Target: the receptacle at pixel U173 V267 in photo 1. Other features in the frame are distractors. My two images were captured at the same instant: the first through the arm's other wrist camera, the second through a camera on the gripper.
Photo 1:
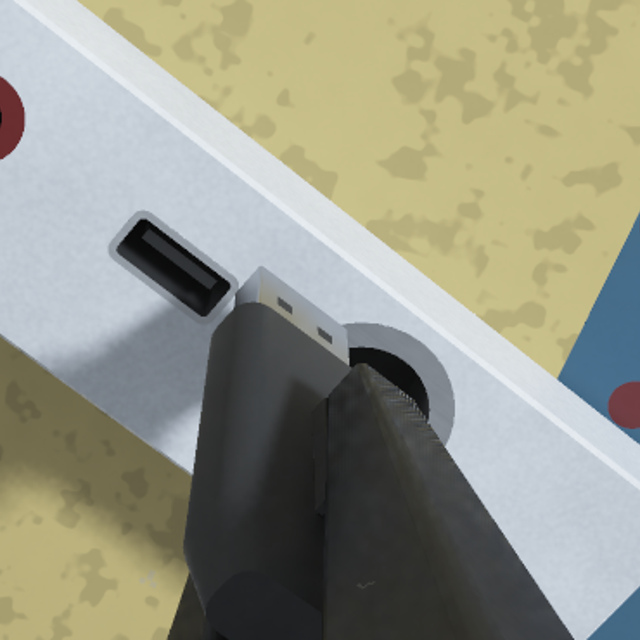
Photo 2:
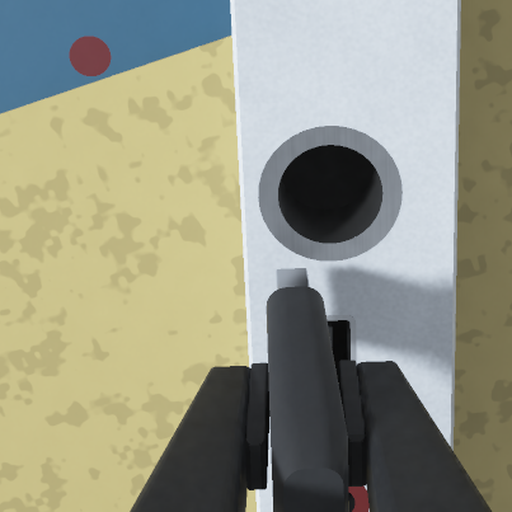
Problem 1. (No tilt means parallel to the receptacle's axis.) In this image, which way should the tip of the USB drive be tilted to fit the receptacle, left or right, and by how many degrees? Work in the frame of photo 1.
Right, 2 degrees
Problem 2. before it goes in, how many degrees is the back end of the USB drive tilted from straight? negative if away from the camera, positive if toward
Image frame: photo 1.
-3°
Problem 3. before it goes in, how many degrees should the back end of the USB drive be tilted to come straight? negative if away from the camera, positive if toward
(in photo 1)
+3°
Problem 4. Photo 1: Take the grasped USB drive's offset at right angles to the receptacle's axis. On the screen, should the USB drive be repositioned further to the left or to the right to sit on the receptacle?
It should be repositioned further to the left.
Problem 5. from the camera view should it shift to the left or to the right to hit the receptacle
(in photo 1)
to the left
